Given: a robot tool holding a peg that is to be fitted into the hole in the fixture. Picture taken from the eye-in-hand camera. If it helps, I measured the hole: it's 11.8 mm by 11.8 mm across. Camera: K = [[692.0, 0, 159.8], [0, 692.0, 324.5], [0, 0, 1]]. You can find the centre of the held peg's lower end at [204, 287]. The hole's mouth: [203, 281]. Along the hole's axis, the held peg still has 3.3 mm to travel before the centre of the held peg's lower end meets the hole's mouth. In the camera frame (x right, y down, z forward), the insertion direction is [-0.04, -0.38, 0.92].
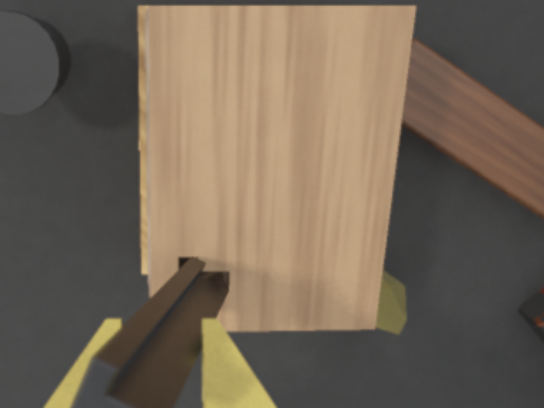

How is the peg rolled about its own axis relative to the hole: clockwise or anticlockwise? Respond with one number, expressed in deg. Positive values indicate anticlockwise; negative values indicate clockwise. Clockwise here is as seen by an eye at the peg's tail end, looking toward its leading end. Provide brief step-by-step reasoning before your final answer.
Across its leading end, its midline runs from [182, 277] to [225, 297]
Matched to the hole, that would run from [180, 286] to [228, 288]
So it's rolled about 23° clockwise
So: -23
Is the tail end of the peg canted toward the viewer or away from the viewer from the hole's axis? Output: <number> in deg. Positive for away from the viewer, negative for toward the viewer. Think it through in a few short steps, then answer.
Leading end at [204, 287]
50 mm back along its center line: [164, 346]
If it were straight, that would be at [233, 393]
The difference has a component of 58.8 px toward the viewer
At about 5.71 px/mm, that's 58.8 / 5.71 = 10.3 mm
Its tail end leans asin(10.3 / 50) = 12° that way, so its leading end points away from the viewer
So: -12
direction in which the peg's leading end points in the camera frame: [0.18, -0.23, 0.95]
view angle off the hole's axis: 20 deg
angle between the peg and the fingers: 38 deg
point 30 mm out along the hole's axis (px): [218, 333]
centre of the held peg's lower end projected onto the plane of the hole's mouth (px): [202, 282]
